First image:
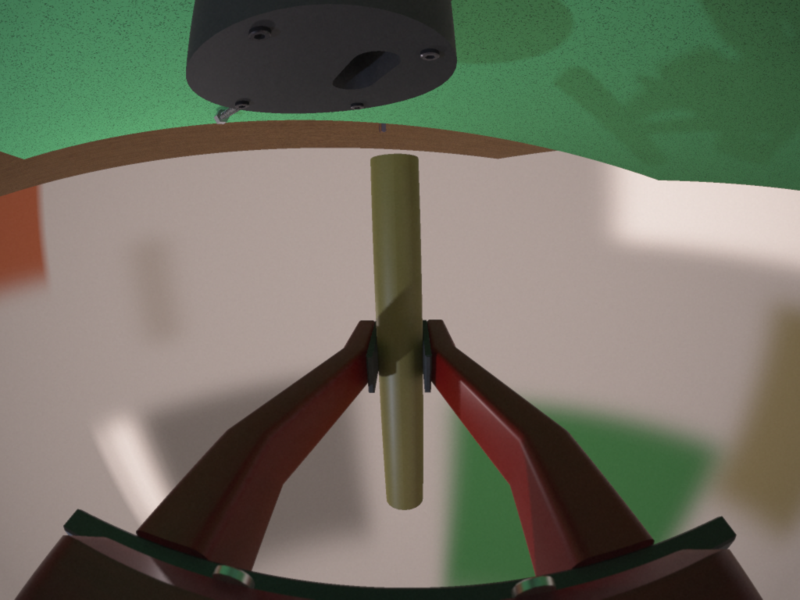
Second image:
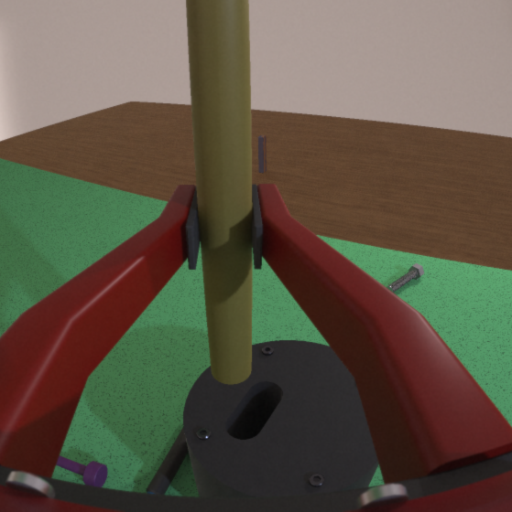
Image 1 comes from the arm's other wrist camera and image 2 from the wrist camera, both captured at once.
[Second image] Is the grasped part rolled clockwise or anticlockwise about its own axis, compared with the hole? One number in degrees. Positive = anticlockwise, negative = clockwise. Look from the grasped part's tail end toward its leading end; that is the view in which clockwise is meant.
30
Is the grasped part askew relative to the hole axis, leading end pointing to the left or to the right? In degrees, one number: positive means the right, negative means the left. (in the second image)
-1
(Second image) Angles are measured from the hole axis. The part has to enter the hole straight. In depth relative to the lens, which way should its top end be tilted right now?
Away from the lens
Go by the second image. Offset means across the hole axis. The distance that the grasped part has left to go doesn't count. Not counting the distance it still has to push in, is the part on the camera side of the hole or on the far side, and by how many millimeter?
On the far side, 6 mm.
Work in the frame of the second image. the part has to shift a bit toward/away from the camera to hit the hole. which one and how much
toward, 6 mm
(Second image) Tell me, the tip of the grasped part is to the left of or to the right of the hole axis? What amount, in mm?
9 mm left
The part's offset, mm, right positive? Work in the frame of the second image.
-9 mm
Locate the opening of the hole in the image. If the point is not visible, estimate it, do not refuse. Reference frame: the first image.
(364, 72)
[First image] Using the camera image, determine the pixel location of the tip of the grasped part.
(395, 164)
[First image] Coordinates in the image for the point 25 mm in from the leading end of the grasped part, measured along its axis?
(397, 233)
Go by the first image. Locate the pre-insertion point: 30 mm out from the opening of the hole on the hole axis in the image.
(366, 150)
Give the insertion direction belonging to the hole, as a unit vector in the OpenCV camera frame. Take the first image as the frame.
[-0.04, -0.97, -0.24]
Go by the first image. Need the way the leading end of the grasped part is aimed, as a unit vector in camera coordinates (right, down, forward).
[-0.03, -0.98, -0.19]
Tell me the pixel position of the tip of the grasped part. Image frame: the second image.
(231, 349)
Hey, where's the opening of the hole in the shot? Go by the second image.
(255, 409)
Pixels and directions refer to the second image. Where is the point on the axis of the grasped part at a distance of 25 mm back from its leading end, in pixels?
(229, 306)
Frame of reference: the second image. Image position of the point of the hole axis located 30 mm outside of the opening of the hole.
(255, 366)
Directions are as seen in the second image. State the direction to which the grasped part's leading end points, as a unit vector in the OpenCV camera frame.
[0.03, 0.93, 0.37]
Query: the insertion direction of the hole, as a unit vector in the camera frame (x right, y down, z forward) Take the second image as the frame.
[0.04, 0.95, 0.32]
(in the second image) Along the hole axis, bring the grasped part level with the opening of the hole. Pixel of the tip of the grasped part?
(234, 400)
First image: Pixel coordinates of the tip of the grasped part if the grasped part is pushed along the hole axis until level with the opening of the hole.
(391, 76)
